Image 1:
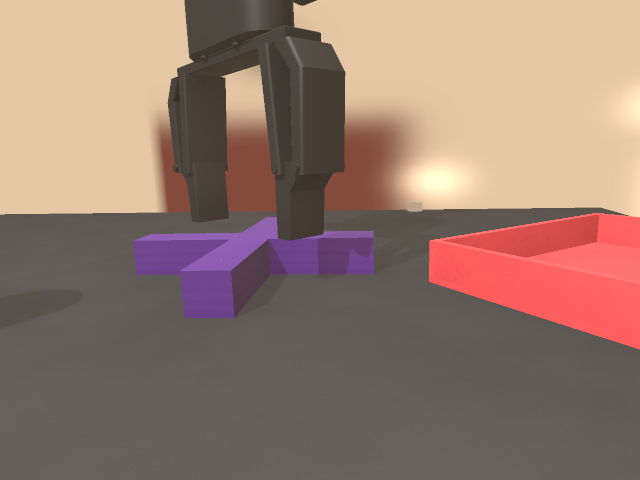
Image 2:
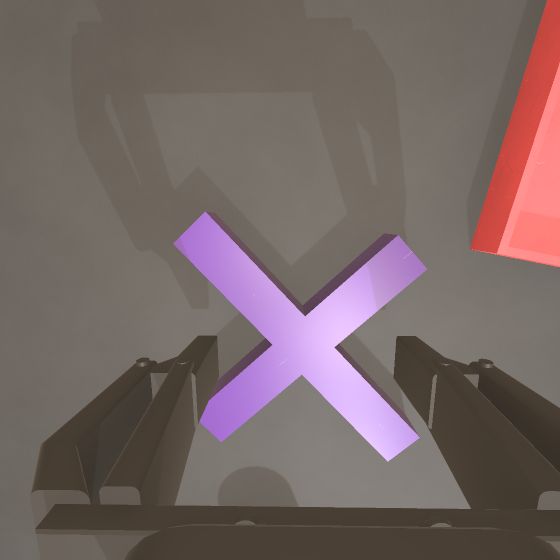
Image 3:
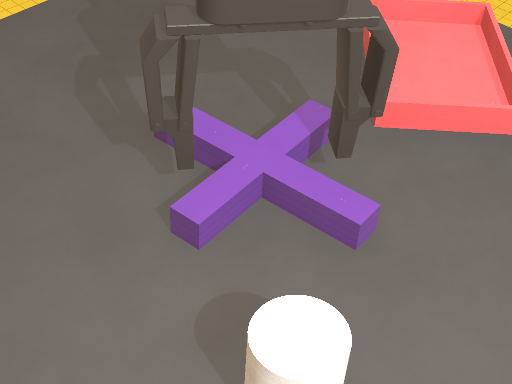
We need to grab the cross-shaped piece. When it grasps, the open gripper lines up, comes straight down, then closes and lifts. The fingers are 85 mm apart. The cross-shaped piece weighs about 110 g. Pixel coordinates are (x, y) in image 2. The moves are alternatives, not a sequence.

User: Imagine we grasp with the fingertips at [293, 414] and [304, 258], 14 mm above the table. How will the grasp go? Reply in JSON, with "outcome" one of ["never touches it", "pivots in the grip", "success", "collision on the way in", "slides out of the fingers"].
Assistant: {"outcome": "success"}

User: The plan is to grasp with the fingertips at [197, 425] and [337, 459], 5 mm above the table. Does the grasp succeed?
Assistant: No.

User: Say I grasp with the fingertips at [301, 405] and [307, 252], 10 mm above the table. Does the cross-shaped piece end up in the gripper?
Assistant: Yes.
